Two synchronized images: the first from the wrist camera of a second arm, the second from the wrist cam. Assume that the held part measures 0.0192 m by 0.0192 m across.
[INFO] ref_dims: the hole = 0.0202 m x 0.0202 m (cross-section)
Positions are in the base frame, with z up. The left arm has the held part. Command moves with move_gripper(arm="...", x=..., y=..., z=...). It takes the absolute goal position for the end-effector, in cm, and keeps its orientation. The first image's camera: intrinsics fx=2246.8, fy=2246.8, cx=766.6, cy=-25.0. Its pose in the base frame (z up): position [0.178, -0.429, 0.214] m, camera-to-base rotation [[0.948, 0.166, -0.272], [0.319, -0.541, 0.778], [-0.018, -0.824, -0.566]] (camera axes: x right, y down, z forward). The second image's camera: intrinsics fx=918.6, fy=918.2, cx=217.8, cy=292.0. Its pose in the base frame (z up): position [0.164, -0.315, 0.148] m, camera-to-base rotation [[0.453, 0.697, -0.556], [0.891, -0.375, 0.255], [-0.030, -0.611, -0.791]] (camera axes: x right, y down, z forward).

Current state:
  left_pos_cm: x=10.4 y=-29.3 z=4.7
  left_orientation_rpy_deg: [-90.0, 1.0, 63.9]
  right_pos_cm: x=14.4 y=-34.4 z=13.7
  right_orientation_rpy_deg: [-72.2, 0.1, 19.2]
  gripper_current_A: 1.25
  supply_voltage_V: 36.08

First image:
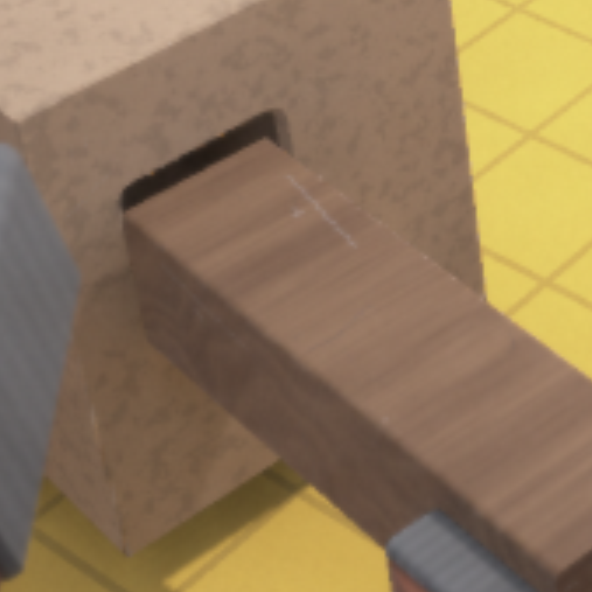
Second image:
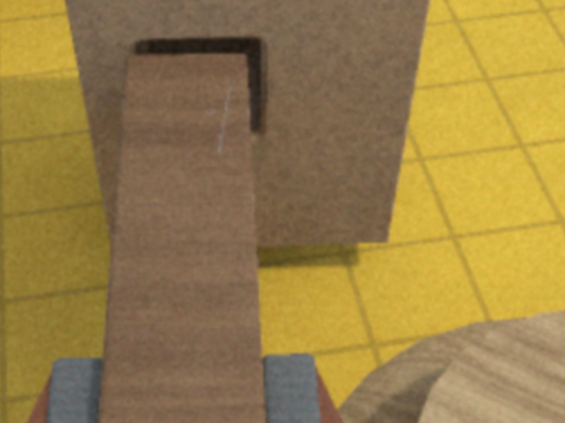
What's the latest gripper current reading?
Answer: 1.25 A
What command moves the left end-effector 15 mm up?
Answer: move_gripper(arm="left", x=10.4, y=-29.3, z=6.2)
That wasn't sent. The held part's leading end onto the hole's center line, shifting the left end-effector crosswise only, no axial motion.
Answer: move_gripper(arm="left", x=10.5, y=-29.1, z=4.8)
